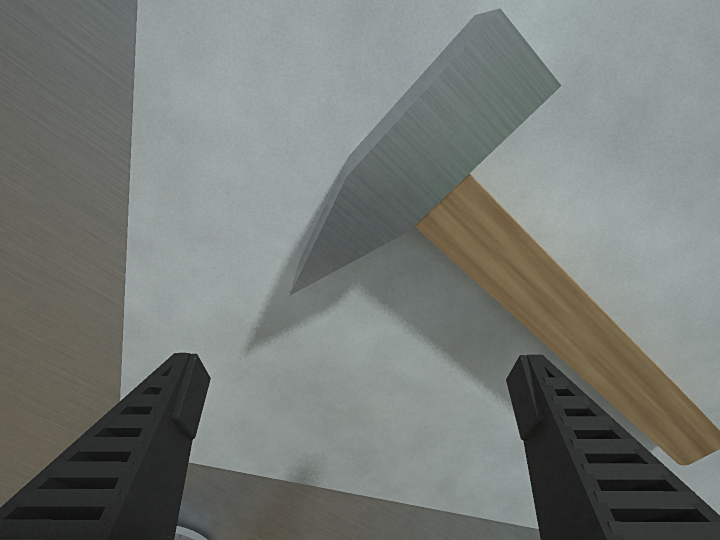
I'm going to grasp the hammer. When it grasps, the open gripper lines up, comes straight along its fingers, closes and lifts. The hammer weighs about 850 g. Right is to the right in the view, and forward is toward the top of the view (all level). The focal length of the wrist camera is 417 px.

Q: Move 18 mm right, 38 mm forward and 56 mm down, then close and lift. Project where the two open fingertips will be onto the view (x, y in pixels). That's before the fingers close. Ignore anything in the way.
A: (282, 191) and (530, 193)

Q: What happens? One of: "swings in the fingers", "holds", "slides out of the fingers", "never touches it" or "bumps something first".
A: slides out of the fingers
